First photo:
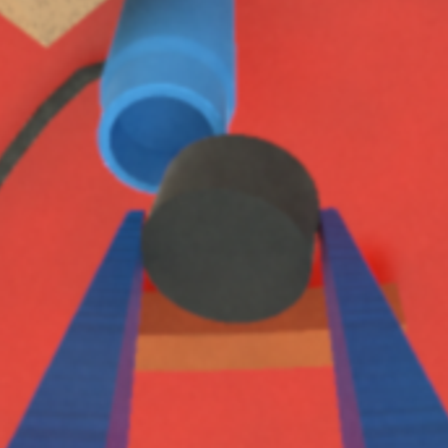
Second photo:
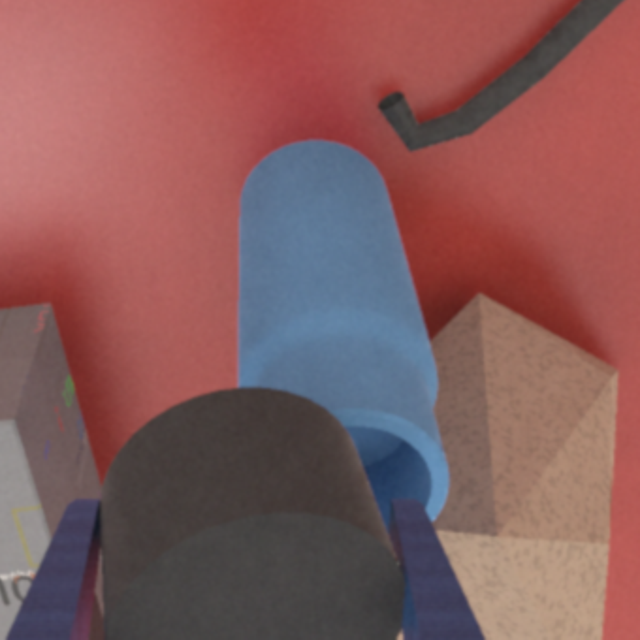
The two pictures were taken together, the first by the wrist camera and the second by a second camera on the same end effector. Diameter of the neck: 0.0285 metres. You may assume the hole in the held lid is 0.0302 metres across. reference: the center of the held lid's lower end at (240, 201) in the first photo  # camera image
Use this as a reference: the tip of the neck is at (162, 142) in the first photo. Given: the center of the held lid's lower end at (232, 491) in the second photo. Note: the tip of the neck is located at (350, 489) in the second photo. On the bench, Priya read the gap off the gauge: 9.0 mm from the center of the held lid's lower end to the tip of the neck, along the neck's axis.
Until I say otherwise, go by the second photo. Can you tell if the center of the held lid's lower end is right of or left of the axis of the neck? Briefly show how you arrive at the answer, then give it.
Leading end at (232, 491), neck at (350, 489)
Gap along the axis ≈ 9.0 mm
Pushed straight on, it lands at (232, 439)
Its miss has a component of 114.4 px left
Scale that way ≈ 7.07 px/mm
Offset = 114.4 / 7.07 = 16.2 mm
=> Left
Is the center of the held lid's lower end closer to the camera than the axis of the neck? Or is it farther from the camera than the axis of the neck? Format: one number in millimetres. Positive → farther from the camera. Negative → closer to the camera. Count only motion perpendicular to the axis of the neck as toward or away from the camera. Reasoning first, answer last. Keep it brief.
The second photo: leading end at (232, 491), neck at (350, 489)
The first photo: leading end at (240, 201), neck at (162, 142)
Let g be the gap along the axis, d the offset away from the second photo's camera, and s the offset to the right in the second photo
s ≈ -16.2 mm
In the second photo it looks -1.2 mm out along the axis: 0.73 g + 0.68 d + 0.05 s = -1.2
In the first photo it looks 10.3 mm out along the axis: 0.53 g - 0.83 d + 0.18 s = 10.3
Solving: g = 9.0 mm, d = -10.2 mm
=> -10.2
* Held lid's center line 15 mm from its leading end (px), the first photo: (228, 245)
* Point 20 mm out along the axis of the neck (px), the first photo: (155, 196)
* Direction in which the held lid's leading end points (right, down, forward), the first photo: [0.16, -0.44, 0.88]
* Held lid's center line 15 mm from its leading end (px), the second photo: (252, 592)
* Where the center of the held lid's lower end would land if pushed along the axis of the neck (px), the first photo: (239, 177)
